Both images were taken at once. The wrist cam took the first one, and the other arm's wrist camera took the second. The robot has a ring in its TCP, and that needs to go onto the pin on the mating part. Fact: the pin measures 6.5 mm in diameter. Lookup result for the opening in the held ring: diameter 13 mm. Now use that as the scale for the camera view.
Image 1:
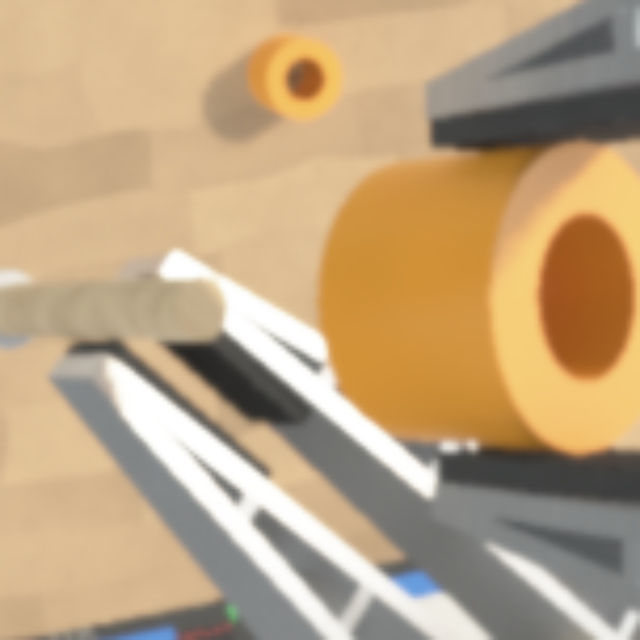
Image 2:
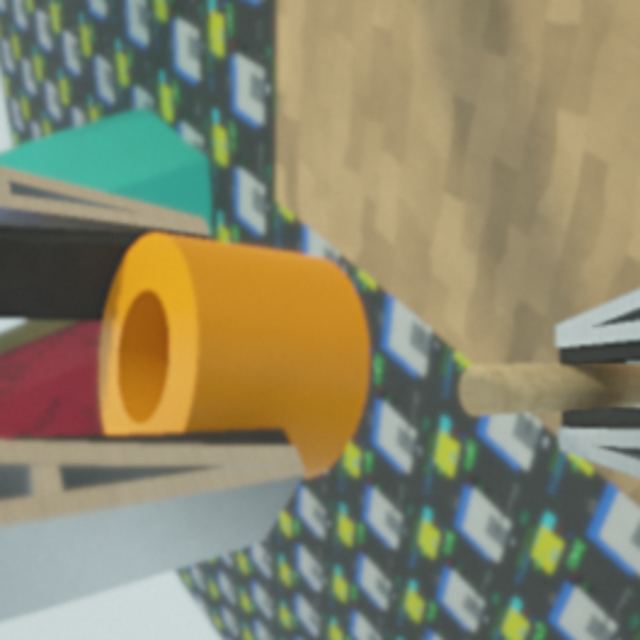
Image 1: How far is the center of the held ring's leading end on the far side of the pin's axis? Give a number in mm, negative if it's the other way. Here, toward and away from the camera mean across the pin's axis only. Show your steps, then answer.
Image 1: leading end at (414, 299), pin at (202, 307)
Image 2: leading end at (302, 367), pin at (475, 390)
Let g be the gap along the axis, d the offset away from image 1's camera, and s the offset downward in image 1
s ≈ -0.4 mm
In image 1 it looks 18.2 mm out along the axis: 0.55 g + 0.84 d = 18.2
In image 2 it looks 18.2 mm out along the axis: 0.76 g - 0.5 d - 0.41 s = 18.2
Solving: g = 26.5 mm, d = 4.3 mm
Answer: 4.3
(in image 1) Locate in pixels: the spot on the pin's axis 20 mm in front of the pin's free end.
(328, 305)
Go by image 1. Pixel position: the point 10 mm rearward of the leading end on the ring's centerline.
(504, 298)
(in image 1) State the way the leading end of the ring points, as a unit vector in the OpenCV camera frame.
[-0.52, 0.05, 0.85]
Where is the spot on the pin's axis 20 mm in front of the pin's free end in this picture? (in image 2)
(341, 394)
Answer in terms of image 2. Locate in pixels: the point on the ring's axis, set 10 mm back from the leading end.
(219, 361)
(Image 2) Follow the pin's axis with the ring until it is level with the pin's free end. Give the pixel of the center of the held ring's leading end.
(491, 365)
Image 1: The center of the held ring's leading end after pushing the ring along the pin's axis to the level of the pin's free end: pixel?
(238, 303)
